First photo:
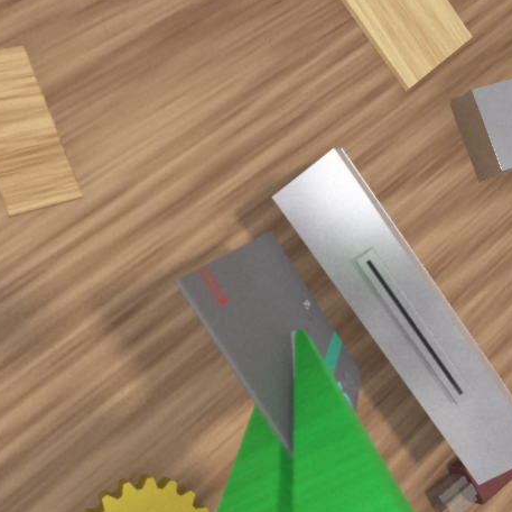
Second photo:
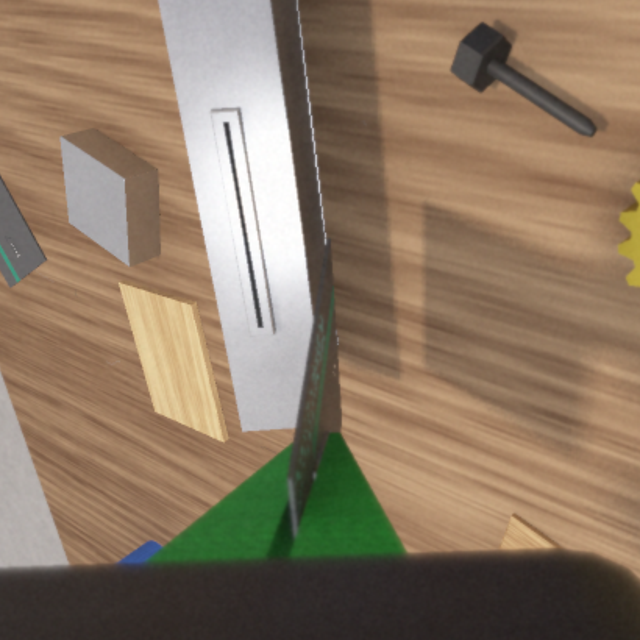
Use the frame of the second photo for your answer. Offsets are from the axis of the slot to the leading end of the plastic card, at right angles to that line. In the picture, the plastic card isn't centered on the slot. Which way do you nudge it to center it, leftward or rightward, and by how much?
Leftward, 28.2 mm

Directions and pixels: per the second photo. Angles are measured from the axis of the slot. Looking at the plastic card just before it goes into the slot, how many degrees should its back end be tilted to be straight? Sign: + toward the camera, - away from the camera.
+2.2°

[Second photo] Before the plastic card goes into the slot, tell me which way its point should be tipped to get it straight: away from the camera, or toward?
Away

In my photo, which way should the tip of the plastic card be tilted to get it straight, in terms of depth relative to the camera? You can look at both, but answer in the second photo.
Away from the camera

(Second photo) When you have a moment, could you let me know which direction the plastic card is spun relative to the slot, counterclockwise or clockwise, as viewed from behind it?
Clockwise

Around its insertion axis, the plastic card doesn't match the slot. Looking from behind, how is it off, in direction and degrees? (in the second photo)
Clockwise by 3.0°

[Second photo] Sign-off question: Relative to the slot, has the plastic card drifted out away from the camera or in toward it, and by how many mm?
Out away from the camera, 17.6 mm
